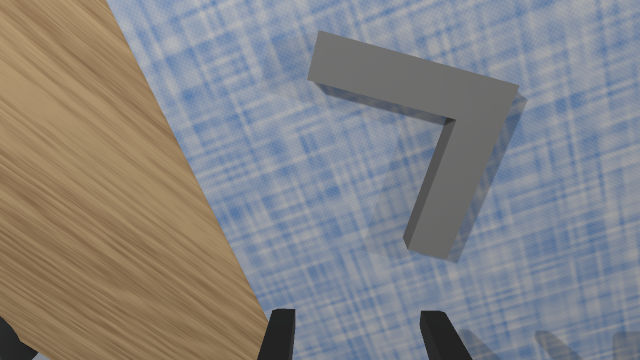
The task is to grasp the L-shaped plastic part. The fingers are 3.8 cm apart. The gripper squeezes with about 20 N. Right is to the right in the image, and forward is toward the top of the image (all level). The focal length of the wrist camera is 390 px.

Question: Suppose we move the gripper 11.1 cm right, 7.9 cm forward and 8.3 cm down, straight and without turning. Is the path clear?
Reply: Yes

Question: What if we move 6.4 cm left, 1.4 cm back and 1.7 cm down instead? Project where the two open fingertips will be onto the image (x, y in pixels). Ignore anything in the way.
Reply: (123, 313) and (227, 315)

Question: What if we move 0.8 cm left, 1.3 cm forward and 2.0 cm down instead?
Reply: (275, 245) and (386, 246)

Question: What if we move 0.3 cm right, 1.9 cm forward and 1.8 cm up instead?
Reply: (299, 300) and (454, 302)

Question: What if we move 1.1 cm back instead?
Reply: (296, 345) and (417, 347)

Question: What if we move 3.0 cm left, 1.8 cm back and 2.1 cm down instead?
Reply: (220, 318) and (322, 319)

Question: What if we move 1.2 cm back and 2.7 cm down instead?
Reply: (301, 295) and (401, 296)
